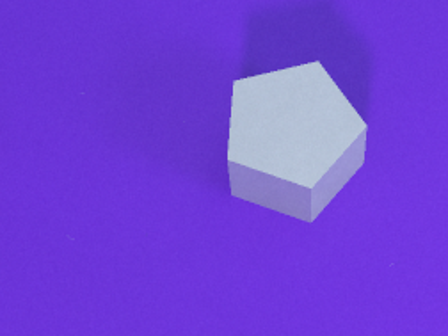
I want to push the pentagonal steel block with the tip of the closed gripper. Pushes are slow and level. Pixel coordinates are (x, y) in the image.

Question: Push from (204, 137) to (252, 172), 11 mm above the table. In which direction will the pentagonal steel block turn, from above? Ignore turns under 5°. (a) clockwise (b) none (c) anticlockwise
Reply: c
